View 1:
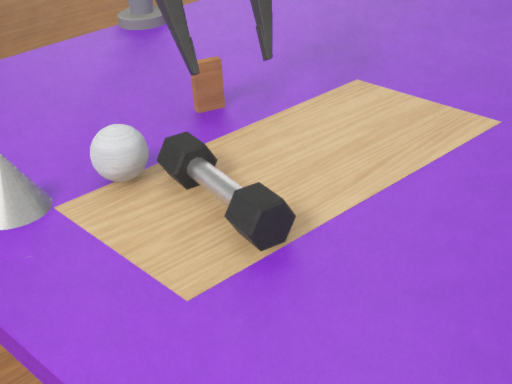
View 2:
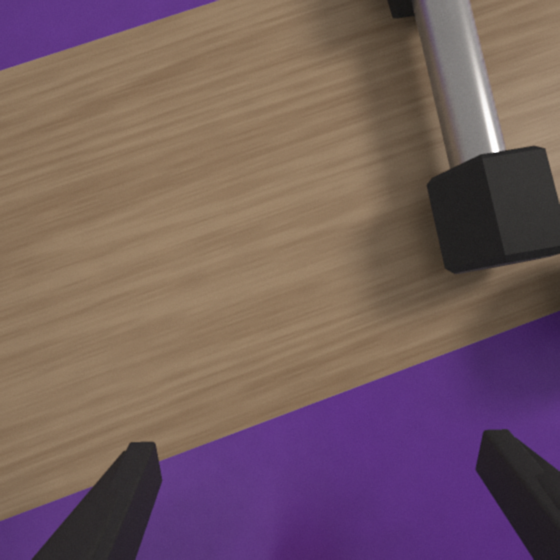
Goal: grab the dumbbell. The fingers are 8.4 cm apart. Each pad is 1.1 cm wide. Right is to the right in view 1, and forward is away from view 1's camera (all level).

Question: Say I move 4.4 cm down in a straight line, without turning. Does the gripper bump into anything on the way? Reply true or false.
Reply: false
